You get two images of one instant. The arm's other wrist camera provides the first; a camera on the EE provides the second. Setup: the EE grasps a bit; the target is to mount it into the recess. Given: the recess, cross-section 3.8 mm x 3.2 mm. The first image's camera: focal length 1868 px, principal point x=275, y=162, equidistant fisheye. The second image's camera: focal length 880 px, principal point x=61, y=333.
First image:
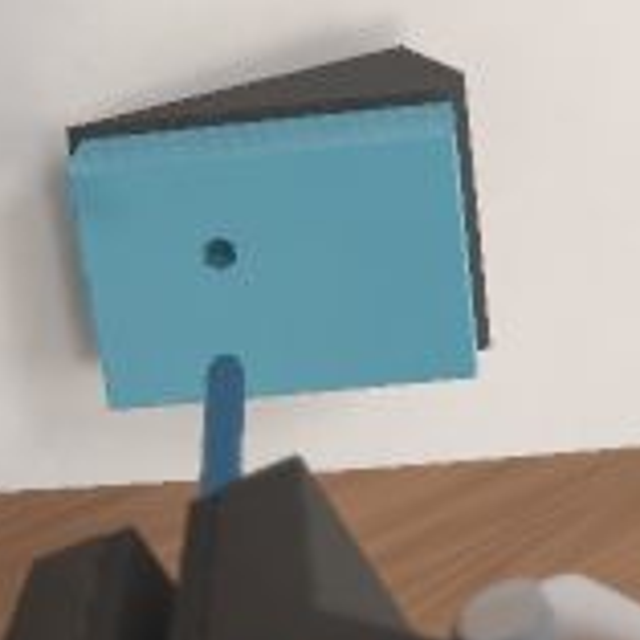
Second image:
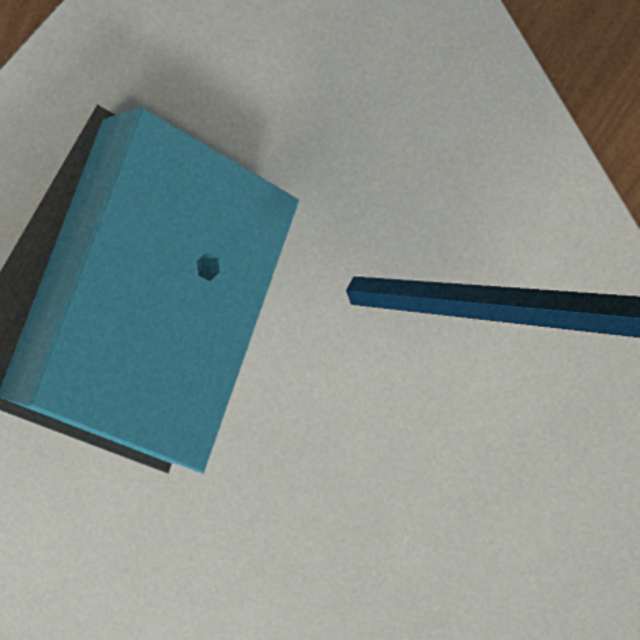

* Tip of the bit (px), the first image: x=226, y=368
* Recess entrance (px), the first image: x=219, y=254
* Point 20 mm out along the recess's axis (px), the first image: x=199, y=338
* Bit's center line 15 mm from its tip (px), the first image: x=222, y=452
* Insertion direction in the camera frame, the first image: [0.06, -0.33, 0.94]
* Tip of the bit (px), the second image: x=357, y=290
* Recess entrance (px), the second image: x=208, y=266
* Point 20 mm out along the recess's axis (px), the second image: x=318, y=263
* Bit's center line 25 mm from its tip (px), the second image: x=601, y=313
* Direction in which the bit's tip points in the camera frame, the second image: [-0.39, -0.11, 0.92]
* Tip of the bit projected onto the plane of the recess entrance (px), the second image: x=200, y=289
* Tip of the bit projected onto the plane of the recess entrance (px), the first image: x=249, y=250

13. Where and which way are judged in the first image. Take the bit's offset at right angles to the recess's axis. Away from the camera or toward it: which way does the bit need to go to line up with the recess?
away

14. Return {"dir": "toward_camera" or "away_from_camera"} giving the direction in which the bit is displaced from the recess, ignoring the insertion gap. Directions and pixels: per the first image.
{"dir": "toward_camera"}

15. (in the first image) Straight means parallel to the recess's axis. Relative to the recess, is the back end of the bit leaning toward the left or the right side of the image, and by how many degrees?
Toward the right side, 4 degrees

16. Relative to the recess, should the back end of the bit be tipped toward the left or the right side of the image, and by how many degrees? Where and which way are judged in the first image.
Toward the left side, 4 degrees

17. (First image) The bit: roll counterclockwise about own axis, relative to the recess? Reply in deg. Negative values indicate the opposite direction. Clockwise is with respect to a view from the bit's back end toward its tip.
+21

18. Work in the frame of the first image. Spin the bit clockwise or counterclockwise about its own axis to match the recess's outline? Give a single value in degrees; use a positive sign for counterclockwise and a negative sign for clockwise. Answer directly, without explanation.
-21

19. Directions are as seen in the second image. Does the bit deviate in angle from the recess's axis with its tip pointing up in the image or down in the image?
Up

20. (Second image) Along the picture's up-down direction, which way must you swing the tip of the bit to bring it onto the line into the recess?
Downward

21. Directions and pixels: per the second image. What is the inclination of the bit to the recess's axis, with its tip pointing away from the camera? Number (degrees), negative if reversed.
+2

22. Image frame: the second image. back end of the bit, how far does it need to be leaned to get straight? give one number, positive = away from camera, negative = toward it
+2°
